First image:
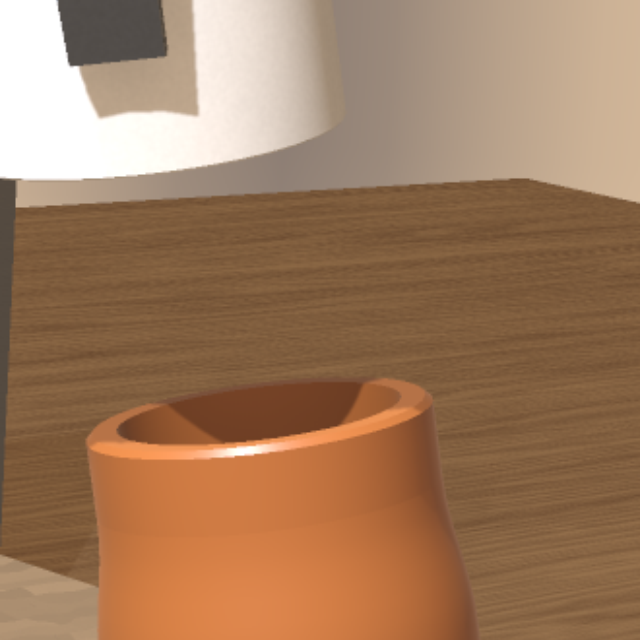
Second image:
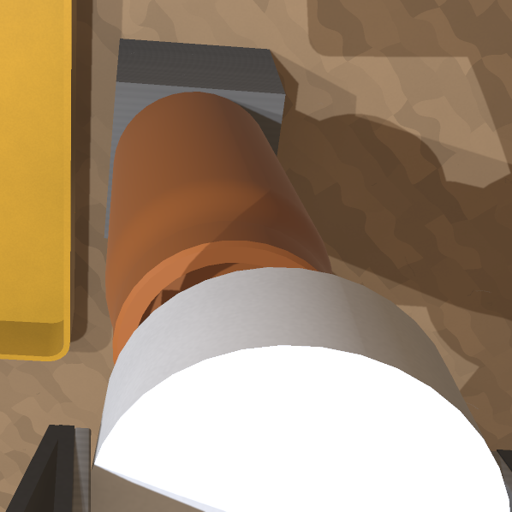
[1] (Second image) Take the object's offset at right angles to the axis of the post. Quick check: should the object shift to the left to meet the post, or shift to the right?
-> It should shift to the left.
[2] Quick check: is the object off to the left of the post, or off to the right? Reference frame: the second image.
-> It's off to the right.
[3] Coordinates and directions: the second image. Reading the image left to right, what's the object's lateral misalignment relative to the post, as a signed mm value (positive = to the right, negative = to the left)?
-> +4.4 mm
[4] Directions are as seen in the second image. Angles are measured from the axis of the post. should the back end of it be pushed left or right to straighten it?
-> right
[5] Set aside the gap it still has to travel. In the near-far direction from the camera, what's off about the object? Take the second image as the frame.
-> It's too near the camera.
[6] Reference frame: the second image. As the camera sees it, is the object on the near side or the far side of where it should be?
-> the near side
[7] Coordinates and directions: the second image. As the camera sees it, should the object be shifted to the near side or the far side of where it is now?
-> the far side
